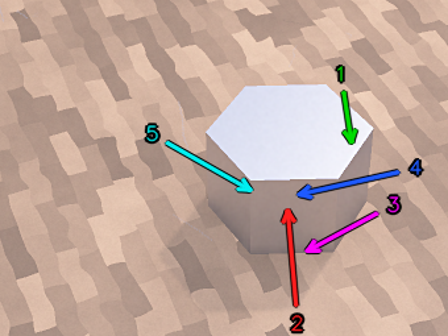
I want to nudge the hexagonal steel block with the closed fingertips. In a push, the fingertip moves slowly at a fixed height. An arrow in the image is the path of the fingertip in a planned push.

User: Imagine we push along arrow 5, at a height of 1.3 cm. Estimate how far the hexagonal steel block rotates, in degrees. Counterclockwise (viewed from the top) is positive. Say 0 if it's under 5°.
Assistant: 27
